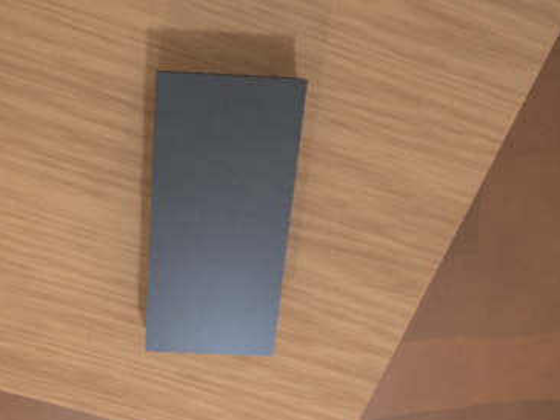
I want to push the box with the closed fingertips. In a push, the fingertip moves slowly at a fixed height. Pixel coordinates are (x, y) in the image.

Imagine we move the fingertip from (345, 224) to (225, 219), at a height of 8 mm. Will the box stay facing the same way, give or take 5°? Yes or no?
Yes
